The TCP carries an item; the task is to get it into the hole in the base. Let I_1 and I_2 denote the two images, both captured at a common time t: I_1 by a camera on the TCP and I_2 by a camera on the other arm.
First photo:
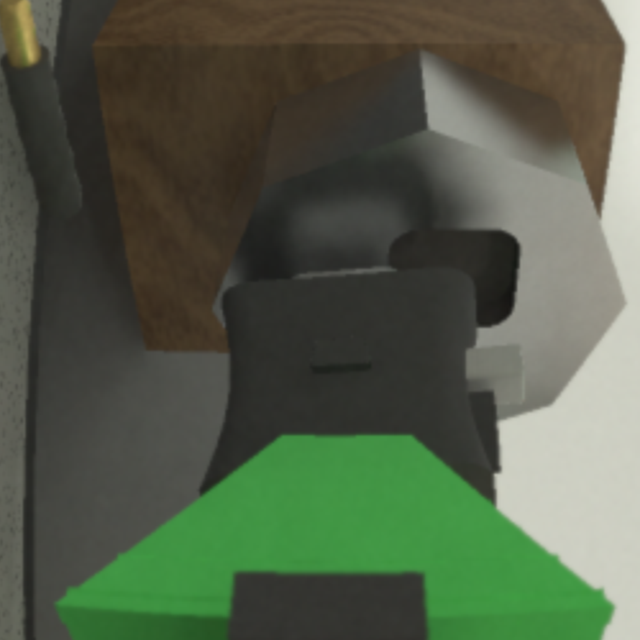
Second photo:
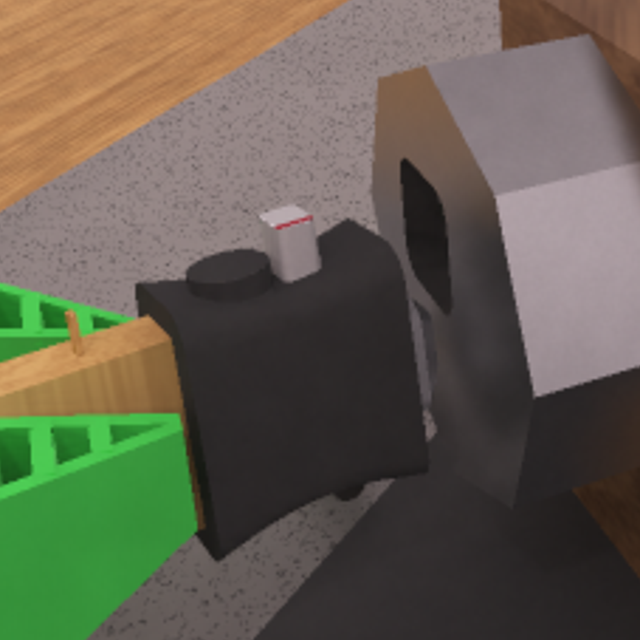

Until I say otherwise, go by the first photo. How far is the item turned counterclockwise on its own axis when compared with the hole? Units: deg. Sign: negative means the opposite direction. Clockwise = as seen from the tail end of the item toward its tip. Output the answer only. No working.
6.4
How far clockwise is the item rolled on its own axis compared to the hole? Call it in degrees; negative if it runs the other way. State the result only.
-6.4
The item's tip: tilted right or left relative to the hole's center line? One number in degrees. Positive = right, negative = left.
0.5
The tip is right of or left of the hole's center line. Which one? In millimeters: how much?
16.1 mm left
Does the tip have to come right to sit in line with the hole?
yes
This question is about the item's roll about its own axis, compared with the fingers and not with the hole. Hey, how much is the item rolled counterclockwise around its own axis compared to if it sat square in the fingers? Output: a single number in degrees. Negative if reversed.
6.4
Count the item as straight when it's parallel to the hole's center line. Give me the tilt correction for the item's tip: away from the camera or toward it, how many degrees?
Away from the camera, 8.6°
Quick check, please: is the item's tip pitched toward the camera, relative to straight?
Yes
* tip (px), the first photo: [351, 292]
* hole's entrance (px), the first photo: [453, 281]
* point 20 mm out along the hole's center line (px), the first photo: [463, 370]
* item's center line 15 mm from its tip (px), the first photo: [351, 369]
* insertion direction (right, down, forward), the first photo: [-0.04, -0.50, 0.87]
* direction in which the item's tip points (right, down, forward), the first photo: [-0.03, -0.62, 0.78]
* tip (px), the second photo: [419, 332]
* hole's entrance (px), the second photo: [425, 235]
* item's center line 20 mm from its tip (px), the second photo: [299, 376]
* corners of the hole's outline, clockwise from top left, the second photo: [398, 148], [445, 200], [454, 326], [407, 266]
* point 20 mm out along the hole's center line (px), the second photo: [296, 266]
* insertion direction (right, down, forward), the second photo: [0.90, -0.17, 0.39]
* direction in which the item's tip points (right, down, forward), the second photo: [0.83, -0.22, 0.52]
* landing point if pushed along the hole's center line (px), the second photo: [433, 328]
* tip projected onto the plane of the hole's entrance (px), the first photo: [351, 283]
